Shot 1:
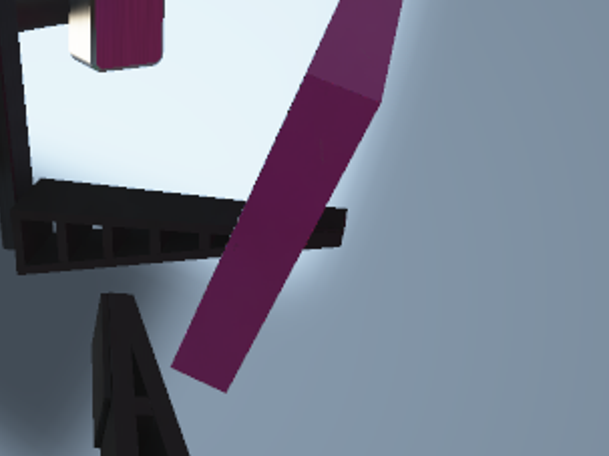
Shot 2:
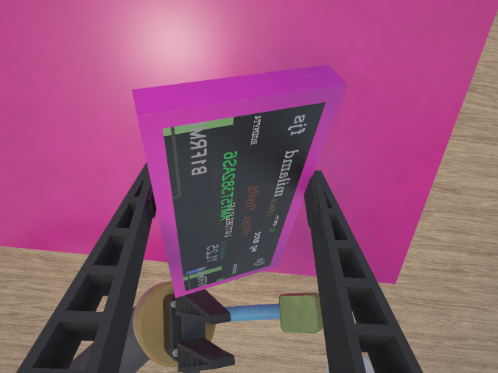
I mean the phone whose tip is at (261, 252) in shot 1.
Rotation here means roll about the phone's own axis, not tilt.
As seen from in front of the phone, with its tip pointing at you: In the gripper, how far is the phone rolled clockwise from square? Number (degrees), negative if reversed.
20
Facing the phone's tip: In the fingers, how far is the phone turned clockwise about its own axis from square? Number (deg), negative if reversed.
20
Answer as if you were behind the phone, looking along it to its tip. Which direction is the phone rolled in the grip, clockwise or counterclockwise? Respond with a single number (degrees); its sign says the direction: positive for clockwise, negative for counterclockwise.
-20
